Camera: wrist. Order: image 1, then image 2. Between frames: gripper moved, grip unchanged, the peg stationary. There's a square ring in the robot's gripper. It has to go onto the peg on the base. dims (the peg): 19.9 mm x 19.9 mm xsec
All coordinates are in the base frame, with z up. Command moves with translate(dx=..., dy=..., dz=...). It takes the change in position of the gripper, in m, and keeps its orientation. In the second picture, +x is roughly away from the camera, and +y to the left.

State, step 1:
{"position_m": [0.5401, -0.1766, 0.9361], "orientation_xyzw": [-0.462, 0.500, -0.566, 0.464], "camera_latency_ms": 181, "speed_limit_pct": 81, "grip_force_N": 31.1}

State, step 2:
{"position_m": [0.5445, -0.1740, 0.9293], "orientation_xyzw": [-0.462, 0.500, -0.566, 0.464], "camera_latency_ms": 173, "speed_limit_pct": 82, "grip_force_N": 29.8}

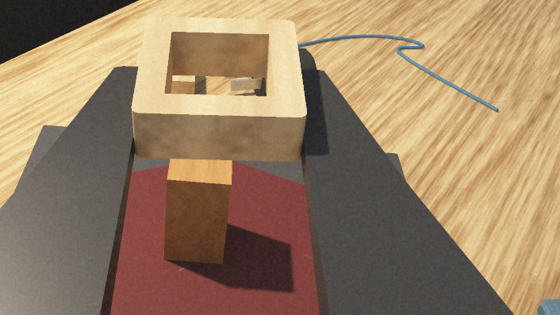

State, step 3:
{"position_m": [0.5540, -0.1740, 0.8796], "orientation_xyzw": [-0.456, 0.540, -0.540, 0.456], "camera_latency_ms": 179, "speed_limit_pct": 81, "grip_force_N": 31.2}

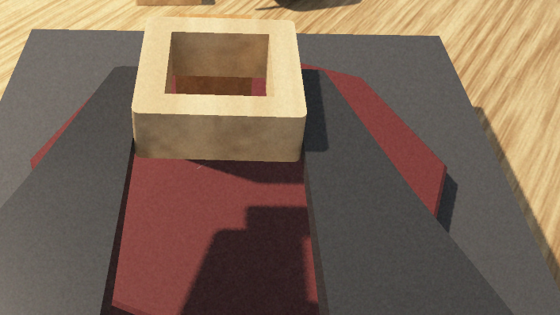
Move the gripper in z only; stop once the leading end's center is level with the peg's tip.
translate(dx=0.0000, dy=0.0000, dz=-0.0021)
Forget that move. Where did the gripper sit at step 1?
[0.5401, -0.1766, 0.9361]
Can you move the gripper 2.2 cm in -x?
translate(dx=-0.0220, dy=0.0000, dz=0.0000)
